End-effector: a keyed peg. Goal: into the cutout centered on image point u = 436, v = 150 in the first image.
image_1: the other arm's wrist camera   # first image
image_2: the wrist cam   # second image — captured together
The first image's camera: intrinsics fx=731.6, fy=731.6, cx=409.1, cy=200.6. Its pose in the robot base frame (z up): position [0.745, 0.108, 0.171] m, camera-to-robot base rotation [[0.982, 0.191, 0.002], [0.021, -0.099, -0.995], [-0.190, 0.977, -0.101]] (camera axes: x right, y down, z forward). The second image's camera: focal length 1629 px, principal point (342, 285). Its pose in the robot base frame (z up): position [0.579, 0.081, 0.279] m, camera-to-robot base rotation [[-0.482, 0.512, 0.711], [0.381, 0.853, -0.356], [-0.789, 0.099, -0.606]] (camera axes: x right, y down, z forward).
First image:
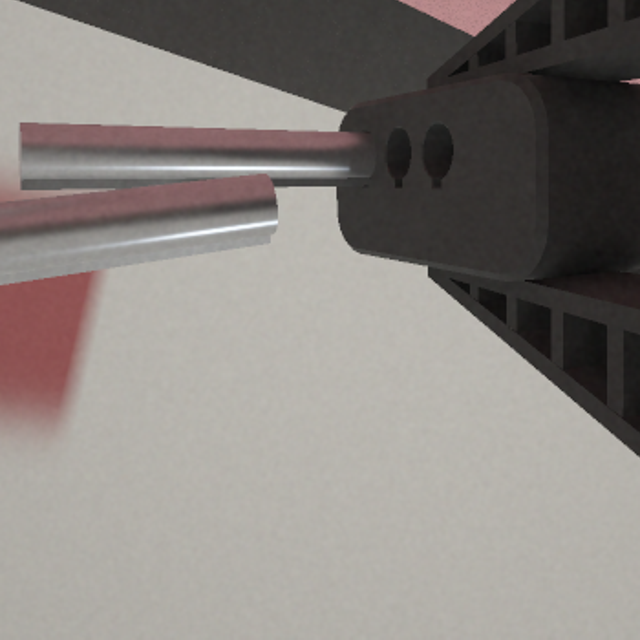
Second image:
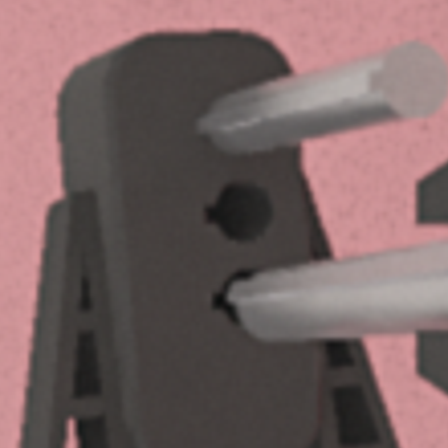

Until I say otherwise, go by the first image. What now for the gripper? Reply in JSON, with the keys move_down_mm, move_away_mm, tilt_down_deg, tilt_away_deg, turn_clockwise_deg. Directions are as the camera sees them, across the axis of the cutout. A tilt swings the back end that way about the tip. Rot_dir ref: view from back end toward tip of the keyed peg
{"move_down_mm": -7.6, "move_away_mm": -0.1, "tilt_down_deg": -6, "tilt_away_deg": -3, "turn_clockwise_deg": -24}
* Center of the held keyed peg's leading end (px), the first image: (268, 203)
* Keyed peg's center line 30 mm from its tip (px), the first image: (19, 236)
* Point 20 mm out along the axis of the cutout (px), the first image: (316, 148)
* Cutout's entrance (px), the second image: (251, 298)
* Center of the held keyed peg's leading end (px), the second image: (271, 306)
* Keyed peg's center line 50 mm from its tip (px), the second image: (411, 290)
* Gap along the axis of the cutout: 27.1 mm
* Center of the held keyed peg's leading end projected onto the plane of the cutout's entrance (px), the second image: (199, 302)
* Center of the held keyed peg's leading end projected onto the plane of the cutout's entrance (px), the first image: (436, 199)
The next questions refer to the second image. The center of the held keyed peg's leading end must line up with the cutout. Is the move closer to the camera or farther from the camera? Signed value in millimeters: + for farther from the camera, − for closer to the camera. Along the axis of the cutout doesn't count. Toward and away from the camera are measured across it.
+7.5
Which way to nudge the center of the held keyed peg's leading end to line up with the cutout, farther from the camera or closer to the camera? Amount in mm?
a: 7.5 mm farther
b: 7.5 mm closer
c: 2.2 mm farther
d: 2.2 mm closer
a
